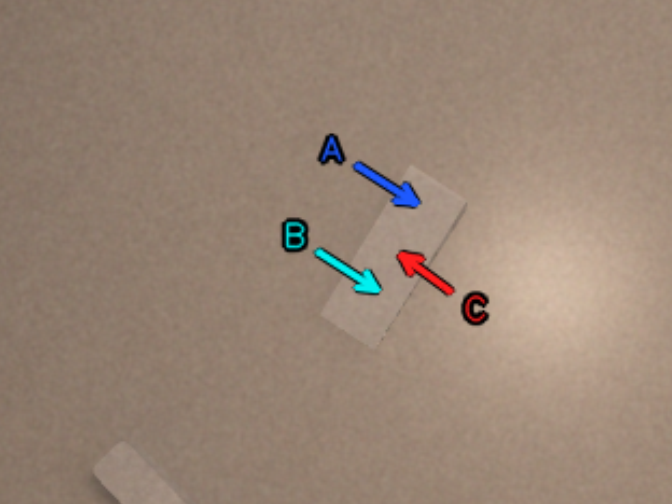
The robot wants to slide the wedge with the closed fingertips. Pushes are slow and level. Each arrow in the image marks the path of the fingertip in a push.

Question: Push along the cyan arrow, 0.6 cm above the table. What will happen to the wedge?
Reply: It slides, and turns counterclockwise by about 25° (seen from above).
